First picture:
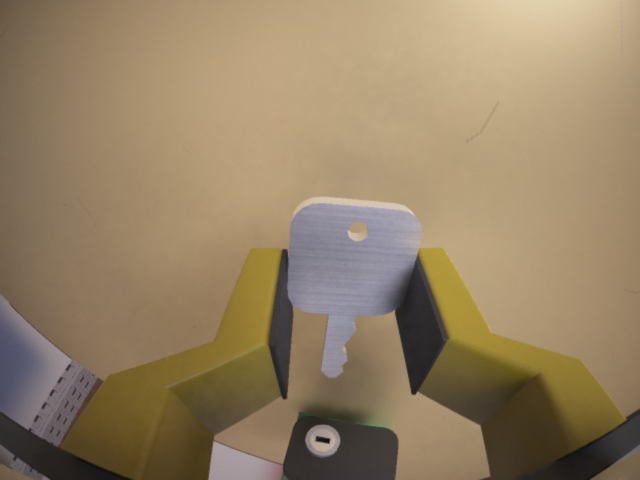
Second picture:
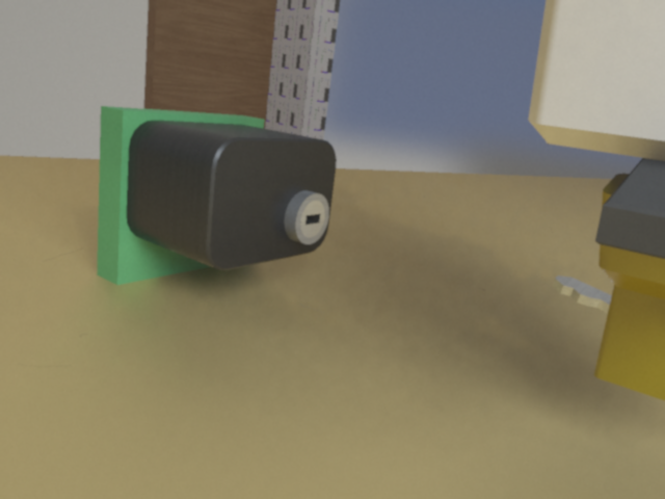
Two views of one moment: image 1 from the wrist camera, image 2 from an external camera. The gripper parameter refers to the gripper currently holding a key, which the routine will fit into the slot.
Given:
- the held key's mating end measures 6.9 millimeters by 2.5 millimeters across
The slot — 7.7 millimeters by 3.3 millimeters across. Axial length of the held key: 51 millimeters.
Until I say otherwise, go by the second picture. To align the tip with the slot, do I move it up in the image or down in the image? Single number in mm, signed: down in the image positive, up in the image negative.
2.1
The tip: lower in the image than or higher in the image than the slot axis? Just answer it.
higher
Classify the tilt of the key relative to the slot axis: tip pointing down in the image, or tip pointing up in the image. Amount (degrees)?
up, 10°
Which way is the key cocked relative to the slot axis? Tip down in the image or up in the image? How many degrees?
up, 10°
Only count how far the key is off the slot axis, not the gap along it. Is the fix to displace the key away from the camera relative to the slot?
No
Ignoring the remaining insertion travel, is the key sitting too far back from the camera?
Yes.
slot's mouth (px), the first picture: (322, 439)
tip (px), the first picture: (332, 374)
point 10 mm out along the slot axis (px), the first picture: (324, 435)
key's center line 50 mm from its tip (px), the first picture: (360, 206)
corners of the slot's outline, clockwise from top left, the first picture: (316, 435), (330, 438), (329, 444), (314, 441)
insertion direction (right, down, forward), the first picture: [-0.06, 0.80, 0.60]
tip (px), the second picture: (555, 280)
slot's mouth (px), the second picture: (312, 219)
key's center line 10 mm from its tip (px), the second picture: (591, 297)
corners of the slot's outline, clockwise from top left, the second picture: (306, 215), (320, 213), (319, 222), (305, 224)
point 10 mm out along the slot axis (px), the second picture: (336, 225)
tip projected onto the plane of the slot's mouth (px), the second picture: (317, 214)
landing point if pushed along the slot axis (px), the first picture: (317, 441)
